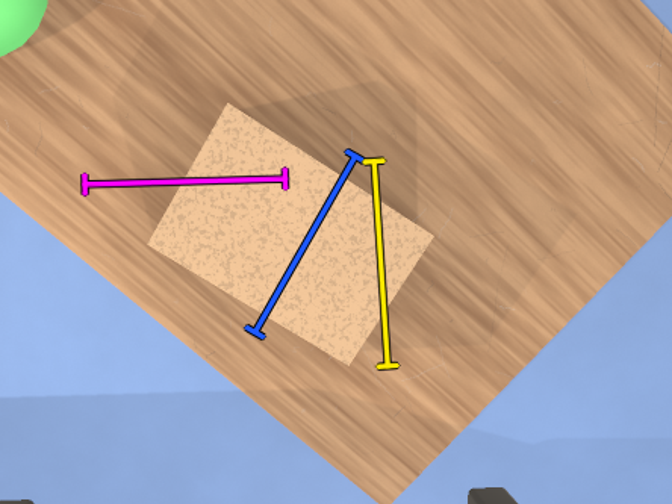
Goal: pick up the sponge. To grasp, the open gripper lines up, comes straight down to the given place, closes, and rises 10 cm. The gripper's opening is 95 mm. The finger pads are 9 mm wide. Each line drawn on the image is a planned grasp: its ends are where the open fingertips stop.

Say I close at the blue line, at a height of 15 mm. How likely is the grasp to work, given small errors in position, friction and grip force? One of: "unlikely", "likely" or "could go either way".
likely
